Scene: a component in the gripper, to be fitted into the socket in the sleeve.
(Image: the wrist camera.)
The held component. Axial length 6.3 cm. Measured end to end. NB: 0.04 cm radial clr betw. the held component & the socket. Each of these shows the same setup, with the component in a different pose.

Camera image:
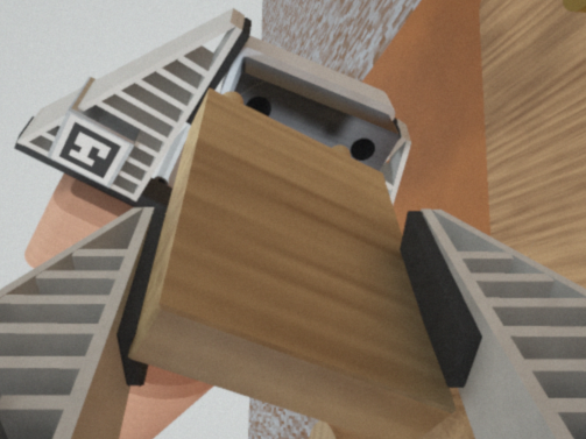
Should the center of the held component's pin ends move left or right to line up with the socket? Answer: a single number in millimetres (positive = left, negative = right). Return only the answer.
-5.2

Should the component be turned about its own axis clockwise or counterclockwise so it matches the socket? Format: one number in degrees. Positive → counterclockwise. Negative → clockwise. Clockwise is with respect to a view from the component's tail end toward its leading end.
5

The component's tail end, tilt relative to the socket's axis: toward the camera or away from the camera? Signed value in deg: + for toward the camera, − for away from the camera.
-2

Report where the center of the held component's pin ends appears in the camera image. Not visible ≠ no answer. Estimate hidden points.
(286, 128)

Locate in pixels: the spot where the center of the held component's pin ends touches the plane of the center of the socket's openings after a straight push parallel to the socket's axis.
(285, 116)

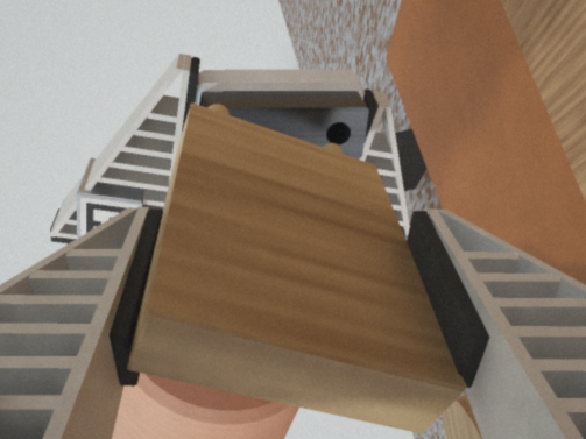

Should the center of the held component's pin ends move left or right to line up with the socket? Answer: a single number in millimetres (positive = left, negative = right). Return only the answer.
-1.6

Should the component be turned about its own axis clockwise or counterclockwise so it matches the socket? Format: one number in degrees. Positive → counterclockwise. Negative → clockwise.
20

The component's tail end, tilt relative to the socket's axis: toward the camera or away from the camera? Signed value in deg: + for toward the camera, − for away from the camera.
-2

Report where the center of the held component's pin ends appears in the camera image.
(275, 133)

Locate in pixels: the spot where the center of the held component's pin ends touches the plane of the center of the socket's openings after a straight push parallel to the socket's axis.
(272, 117)

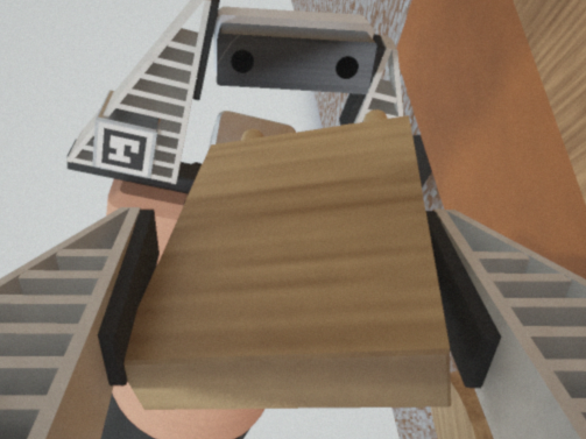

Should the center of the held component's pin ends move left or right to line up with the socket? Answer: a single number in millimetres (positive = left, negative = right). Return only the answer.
0.9

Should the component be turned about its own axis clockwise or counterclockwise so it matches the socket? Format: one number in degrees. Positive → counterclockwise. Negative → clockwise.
-17

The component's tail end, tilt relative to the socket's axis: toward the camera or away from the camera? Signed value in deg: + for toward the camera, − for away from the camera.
-2

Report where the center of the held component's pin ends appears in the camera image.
(312, 128)

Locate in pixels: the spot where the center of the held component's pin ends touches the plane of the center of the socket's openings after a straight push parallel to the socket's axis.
(303, 86)

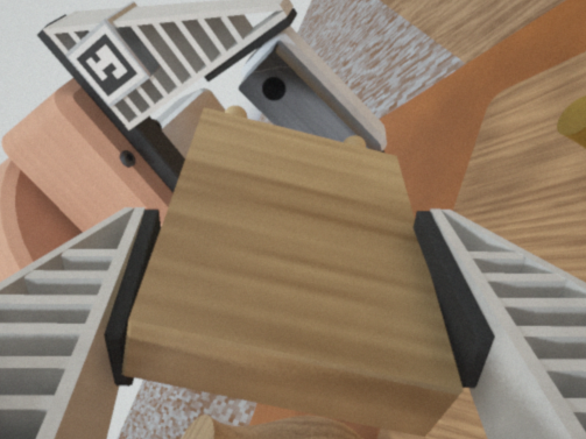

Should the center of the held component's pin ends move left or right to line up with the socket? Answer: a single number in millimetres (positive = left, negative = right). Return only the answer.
-3.4

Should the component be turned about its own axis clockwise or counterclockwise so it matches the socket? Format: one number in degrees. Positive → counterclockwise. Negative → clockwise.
-29

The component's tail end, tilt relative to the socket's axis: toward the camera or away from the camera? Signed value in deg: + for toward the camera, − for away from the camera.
-4

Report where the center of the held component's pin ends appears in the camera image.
(295, 129)

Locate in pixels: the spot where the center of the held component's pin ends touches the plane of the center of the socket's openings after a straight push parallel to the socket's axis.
(301, 104)
